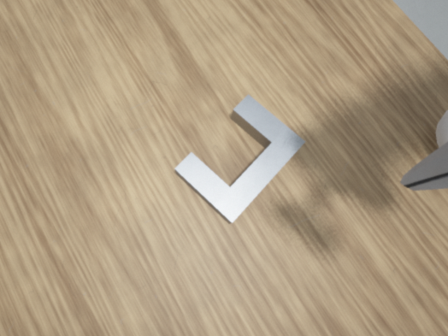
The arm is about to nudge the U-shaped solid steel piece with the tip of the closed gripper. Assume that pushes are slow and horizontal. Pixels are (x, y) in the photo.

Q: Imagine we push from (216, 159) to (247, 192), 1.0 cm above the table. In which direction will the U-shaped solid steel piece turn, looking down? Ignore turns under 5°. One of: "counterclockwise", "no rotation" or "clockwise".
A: counterclockwise
